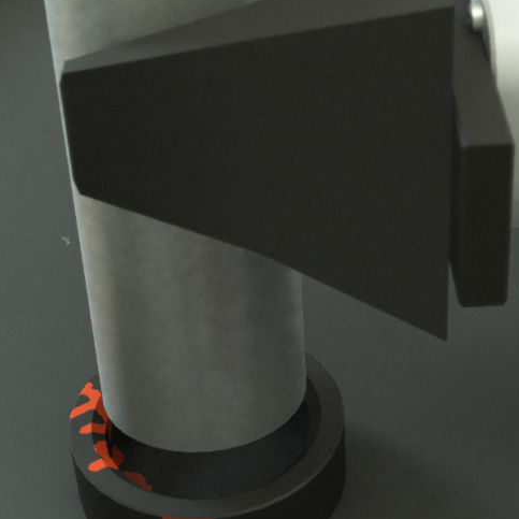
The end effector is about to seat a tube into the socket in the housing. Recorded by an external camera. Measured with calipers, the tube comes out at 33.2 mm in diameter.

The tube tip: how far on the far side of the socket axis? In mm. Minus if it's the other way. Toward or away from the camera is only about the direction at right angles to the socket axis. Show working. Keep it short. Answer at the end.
Bottom at [204, 386], socket at [206, 416]
Gap along the axis ≈ 4.2 mm
Pushed straight in, it lands at [206, 405]
Its miss has a component of 10.6 px further from the camera
Scale that way ≈ 4.15 px/mm
Offset = 10.6 / 4.15 = 2.6 mm
Answer: 2.6
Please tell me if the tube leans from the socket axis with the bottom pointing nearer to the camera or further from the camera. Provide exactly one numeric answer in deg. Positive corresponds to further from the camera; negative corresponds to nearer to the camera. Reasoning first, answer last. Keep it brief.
Bottom at [204, 386]
50 mm back along its center line: [178, 111]
If it were straight, that would be at [176, 126]
The difference has a component of 16.3 px further from the camera
At about 3.8 px/mm, that's 16.3 / 3.8 = 4.3 mm
Its top leans asin(4.3 / 50) = 5° that way, so its bottom points nearer to the camera
Answer: -5
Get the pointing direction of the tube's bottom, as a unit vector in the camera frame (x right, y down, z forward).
[0.03, 0.80, 0.60]
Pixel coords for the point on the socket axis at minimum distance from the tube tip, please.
[204, 397]
